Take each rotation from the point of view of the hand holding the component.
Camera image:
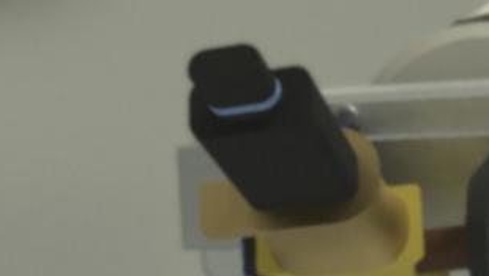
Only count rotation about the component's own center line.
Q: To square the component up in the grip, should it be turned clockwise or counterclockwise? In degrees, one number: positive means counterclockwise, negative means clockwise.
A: 6
